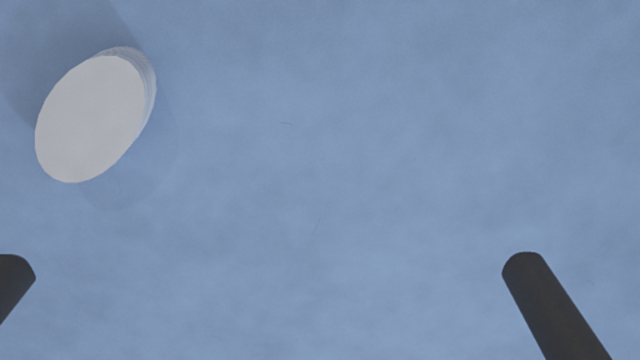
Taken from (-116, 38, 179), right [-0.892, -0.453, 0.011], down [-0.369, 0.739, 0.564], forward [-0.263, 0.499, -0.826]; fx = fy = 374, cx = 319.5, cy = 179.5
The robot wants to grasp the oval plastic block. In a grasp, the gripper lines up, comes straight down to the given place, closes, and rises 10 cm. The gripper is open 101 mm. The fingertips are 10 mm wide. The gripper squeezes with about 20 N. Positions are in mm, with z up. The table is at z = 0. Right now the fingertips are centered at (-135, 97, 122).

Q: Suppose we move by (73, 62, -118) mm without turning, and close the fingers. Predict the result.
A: It's held firmly, and lifts cleanly.

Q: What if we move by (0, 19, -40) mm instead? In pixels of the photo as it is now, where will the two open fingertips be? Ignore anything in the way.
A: (107, 209) and (411, 208)

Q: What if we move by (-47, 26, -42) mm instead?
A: (235, 262) and (502, 261)

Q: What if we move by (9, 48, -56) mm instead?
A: (90, 227) and (343, 226)

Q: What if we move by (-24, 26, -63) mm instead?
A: (191, 208) and (438, 207)

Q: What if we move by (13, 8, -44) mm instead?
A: (75, 161) and (394, 161)
